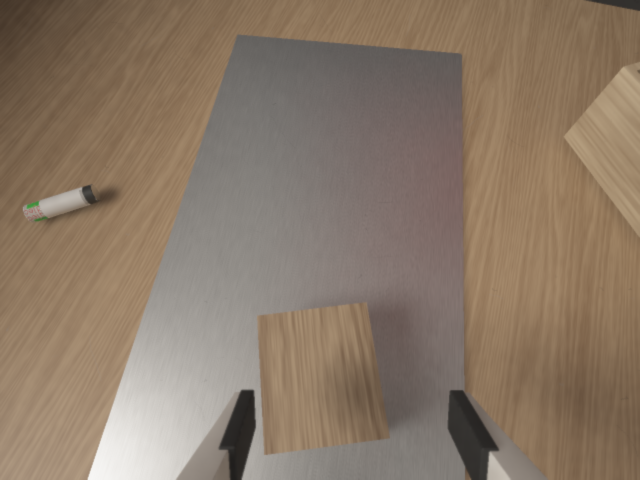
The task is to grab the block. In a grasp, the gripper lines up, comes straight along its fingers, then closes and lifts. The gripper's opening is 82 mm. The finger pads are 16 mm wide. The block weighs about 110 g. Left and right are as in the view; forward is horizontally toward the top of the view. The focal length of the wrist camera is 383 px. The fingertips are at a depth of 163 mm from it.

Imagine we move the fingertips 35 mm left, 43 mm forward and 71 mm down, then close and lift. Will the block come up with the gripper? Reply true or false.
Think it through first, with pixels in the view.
Open fingertips: (225, 337) and (352, 337)
Their height above the table: 10 mm
Way in: a finger hits the block at (358, 384).
Answer: false

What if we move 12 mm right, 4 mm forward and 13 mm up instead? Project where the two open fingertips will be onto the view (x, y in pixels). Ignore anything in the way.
(279, 396) and (485, 396)

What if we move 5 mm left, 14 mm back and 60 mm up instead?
(196, 464) and (501, 466)

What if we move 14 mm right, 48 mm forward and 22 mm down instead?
(295, 310) and (450, 310)

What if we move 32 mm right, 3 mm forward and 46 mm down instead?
(329, 403) and (482, 404)

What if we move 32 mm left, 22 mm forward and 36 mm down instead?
(210, 364) and (362, 364)

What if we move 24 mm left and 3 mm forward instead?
(201, 402) and (391, 402)

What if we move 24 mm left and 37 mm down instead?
(222, 409) and (381, 409)

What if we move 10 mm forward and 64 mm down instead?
(275, 391) and (414, 392)
